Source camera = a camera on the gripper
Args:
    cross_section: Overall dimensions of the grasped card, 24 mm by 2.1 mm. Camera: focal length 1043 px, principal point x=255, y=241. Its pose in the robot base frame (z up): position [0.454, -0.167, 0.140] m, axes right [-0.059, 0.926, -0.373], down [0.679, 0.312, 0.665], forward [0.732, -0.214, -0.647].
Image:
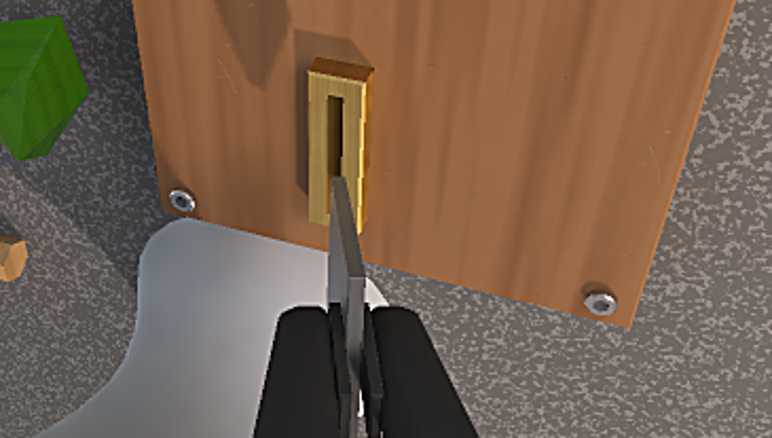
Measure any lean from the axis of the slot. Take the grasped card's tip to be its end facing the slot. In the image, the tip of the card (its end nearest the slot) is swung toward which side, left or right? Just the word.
left
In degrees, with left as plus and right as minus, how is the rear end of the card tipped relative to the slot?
-14°
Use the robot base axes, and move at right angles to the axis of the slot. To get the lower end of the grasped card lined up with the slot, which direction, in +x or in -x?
-x
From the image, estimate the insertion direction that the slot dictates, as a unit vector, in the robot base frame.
[0.00, 0.00, -1.00]
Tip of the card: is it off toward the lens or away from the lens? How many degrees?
Away from the lens, 26°
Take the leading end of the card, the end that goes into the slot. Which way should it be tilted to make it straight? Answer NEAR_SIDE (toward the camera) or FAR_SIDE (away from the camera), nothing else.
NEAR_SIDE
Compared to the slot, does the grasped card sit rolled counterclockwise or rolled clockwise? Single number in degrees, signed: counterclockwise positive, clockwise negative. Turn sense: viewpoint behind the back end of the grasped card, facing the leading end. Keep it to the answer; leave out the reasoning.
+1
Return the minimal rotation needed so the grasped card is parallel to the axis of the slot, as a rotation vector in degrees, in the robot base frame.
[20, 22, 0]
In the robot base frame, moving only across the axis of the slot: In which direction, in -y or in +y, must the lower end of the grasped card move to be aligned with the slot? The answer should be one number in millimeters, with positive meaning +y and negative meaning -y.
-6
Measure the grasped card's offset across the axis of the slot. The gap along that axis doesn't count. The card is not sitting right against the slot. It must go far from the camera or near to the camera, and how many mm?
Near to the camera, by 4 mm.
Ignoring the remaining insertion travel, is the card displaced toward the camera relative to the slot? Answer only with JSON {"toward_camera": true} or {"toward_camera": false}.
{"toward_camera": false}
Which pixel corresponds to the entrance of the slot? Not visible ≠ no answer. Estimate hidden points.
x=334, y=158
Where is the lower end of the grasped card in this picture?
x=335, y=250
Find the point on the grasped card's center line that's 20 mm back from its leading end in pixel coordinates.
x=345, y=315
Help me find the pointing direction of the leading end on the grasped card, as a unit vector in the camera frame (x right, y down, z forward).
[0.00, -0.43, 0.90]
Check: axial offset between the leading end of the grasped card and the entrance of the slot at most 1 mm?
No
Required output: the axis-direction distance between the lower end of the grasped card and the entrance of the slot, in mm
14
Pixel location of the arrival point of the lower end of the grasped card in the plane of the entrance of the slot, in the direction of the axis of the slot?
x=363, y=191
